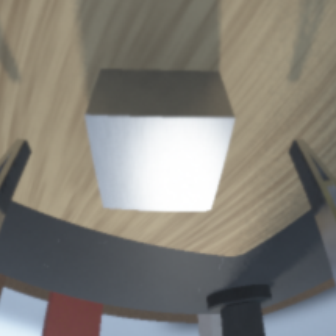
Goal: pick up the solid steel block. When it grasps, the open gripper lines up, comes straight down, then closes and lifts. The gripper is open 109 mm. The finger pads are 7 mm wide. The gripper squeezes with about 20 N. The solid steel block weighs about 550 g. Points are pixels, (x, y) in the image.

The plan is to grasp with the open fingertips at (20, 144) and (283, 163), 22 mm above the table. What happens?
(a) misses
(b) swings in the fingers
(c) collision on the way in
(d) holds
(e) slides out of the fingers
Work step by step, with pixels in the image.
Way in: clear.
The fingers overlap it by 7 mm from their tips.
Width at the pads: 46 mm
Once gripped, the pads press on it head-on.
Weight: about 550 g
Center of mass: (158, 145), 1 mm horizontally from the middle of where it's gripped
The pads can hold that.
Answer: d
